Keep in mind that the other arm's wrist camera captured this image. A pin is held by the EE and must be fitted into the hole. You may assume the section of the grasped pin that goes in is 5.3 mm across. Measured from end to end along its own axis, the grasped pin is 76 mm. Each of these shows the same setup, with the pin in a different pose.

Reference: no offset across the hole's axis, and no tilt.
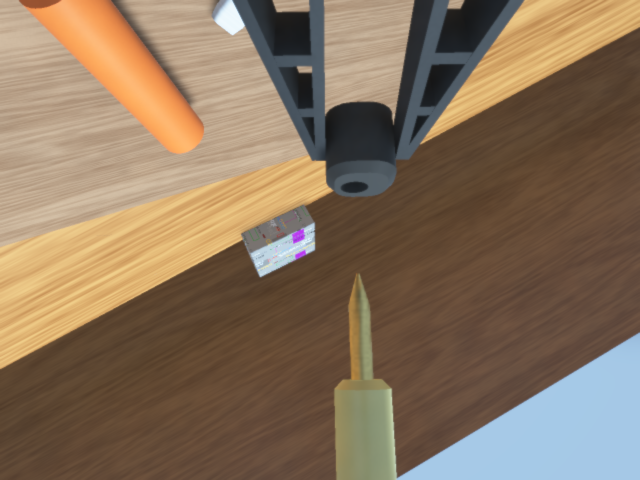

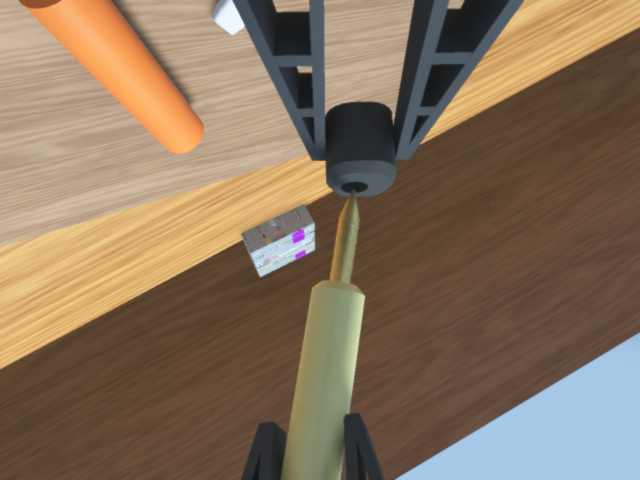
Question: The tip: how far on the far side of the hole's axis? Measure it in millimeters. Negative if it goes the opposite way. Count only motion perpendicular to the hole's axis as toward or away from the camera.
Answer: -1.4
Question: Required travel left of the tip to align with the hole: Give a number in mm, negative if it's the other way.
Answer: -0.2
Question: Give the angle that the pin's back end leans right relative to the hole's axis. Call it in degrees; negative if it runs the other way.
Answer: -10
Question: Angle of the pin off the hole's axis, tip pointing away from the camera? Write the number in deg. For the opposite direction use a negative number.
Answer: -1
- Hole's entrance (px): (354, 187)
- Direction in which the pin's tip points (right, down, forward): [0.16, -0.96, 0.24]

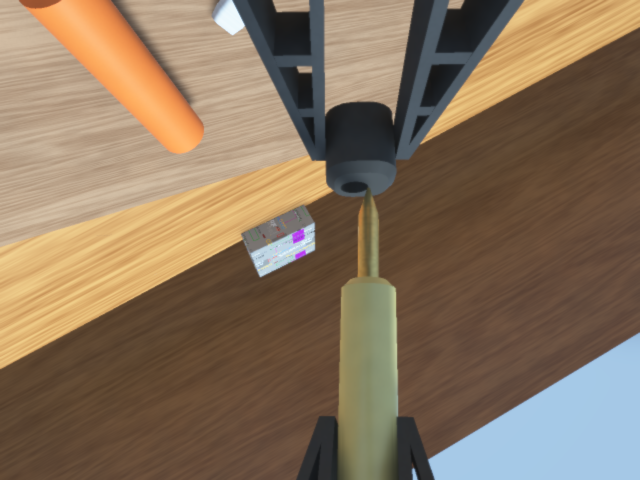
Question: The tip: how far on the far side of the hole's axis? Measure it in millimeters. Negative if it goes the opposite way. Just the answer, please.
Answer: -0.3
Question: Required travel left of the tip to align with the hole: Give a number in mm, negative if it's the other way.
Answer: 3.8
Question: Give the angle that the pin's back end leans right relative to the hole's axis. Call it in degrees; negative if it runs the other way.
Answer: -3
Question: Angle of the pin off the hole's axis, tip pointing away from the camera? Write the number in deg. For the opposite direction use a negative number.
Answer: 2
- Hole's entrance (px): (354, 187)
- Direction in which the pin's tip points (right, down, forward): [0.04, -0.95, 0.32]

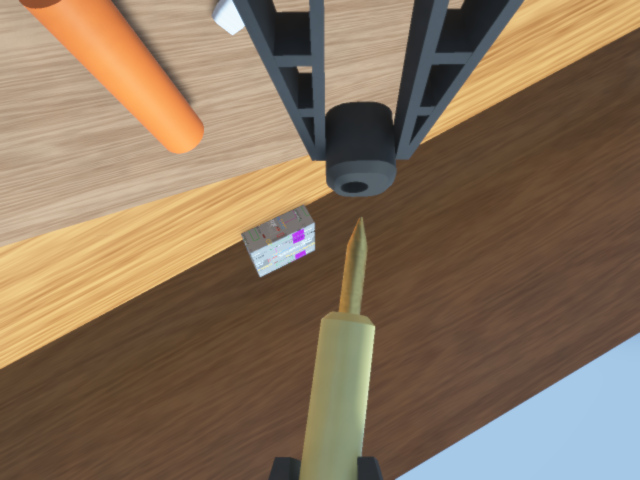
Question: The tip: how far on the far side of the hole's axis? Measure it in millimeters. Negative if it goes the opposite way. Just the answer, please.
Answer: -0.7
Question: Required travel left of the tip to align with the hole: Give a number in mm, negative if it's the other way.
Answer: 1.4
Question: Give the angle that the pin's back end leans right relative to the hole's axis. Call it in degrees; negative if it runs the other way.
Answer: -9
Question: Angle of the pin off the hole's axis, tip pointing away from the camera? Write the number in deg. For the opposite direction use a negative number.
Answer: -1
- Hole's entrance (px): (354, 187)
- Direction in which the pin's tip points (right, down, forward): [0.14, -0.96, 0.25]

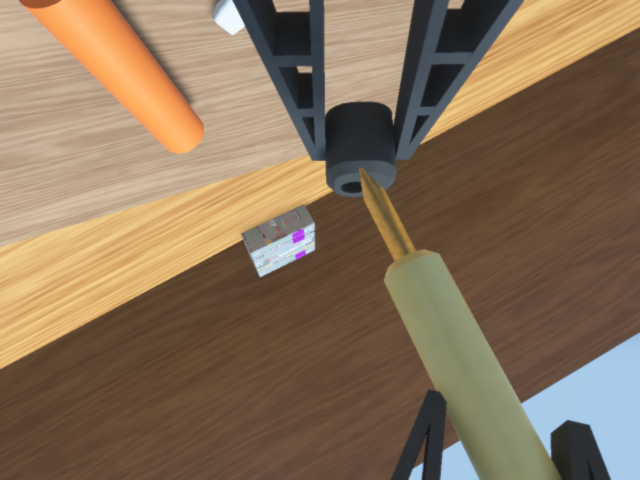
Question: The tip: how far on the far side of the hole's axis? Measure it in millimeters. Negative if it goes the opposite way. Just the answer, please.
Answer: -12.0
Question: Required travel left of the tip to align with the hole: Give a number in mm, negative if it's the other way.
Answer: 1.7
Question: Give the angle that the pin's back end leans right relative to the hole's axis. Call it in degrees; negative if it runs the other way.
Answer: 22
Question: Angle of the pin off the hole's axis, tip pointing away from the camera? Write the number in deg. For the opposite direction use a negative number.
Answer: 4
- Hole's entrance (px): (354, 187)
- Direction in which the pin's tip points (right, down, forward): [-0.37, -0.86, 0.36]

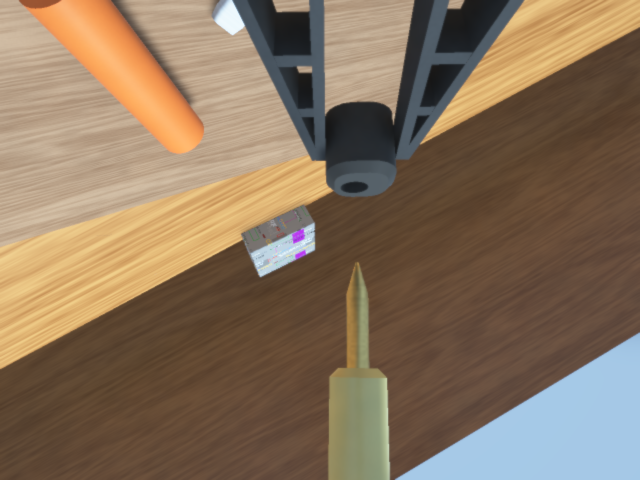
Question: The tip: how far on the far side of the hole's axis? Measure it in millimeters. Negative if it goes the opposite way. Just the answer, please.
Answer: -1.5
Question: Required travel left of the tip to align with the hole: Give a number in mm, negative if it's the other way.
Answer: -0.1
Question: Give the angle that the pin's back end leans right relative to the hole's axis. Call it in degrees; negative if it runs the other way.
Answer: -2
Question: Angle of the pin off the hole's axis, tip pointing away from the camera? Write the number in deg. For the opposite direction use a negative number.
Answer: 1
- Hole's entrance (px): (354, 187)
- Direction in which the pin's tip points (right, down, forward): [0.02, -0.95, 0.30]

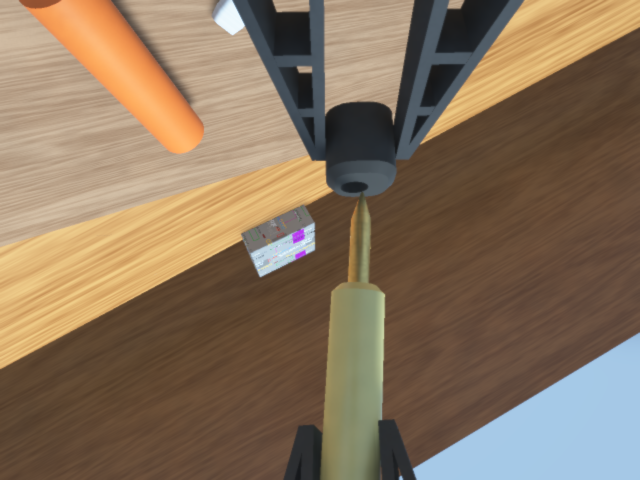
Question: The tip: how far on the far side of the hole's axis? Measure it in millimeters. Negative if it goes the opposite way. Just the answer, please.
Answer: 0.5
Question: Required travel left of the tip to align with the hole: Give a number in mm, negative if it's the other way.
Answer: 2.1
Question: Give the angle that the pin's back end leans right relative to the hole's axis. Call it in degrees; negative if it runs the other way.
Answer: -5
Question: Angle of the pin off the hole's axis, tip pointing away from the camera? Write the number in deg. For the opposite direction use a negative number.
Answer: 1
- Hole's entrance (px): (354, 187)
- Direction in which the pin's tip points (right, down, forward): [0.07, -0.95, 0.30]

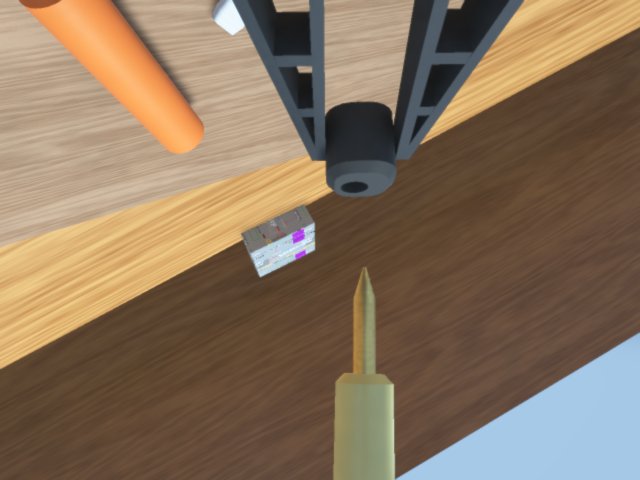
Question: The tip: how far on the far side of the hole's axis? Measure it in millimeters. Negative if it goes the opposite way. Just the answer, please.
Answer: -1.7
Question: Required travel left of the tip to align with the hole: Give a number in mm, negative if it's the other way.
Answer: 1.8
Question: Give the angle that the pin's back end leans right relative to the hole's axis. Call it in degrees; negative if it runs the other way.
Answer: -3
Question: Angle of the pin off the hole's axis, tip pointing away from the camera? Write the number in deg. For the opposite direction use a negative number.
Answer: 0
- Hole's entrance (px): (354, 187)
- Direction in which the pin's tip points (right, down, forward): [0.03, -0.96, 0.28]
